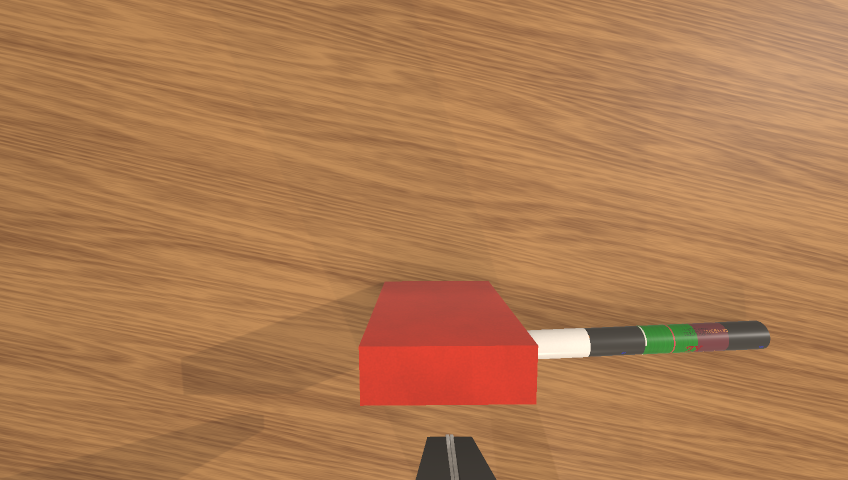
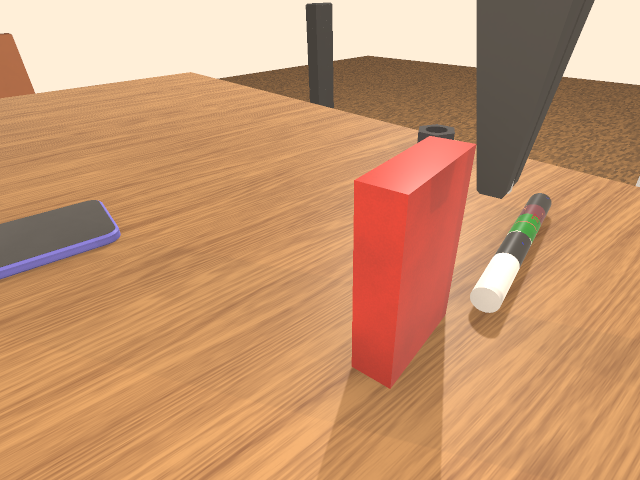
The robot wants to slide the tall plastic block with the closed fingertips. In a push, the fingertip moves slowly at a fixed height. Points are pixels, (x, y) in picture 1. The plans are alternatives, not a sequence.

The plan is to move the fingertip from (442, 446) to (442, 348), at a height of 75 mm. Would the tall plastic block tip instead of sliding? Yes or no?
Yes

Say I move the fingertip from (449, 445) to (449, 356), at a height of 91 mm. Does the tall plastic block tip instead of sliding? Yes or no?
Yes
